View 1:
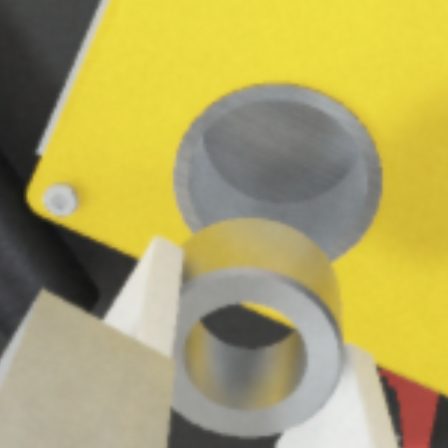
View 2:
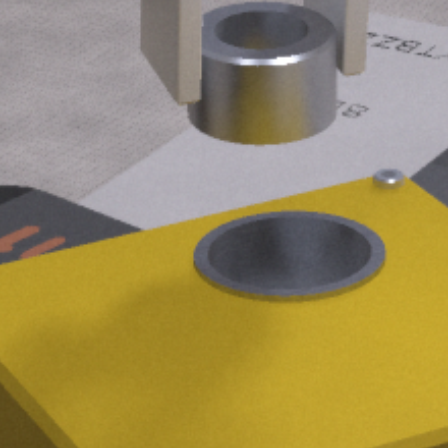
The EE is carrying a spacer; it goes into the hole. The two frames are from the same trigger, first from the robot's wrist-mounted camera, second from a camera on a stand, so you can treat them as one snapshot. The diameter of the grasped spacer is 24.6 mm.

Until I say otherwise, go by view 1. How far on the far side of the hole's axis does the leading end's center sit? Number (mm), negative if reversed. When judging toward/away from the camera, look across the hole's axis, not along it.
7.3

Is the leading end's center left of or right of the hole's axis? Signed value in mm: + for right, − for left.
-2.0

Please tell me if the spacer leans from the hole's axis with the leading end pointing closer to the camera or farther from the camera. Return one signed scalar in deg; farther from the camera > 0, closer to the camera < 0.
2
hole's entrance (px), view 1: [276, 183]
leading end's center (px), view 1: [250, 300]
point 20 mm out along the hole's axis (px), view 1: [271, 245]
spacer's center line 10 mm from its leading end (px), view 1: [246, 338]
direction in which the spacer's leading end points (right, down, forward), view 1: [0.06, -0.39, 0.92]
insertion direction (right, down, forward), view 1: [0.08, -0.42, 0.90]
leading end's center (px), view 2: [262, 112]
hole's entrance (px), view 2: [289, 252]
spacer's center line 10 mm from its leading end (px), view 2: [261, 56]
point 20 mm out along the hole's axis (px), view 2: [286, 141]
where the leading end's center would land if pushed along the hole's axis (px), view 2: [265, 235]
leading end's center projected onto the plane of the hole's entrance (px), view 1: [259, 224]
